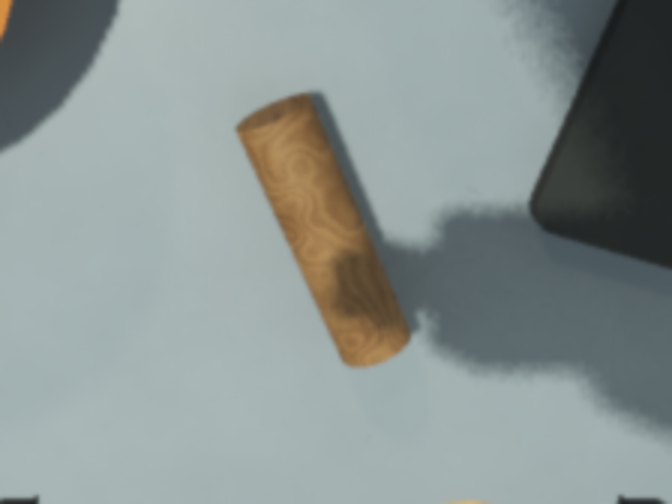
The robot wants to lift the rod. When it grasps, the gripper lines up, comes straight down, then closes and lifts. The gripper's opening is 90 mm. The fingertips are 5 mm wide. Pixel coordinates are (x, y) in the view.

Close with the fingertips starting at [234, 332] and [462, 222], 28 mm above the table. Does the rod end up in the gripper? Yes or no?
No
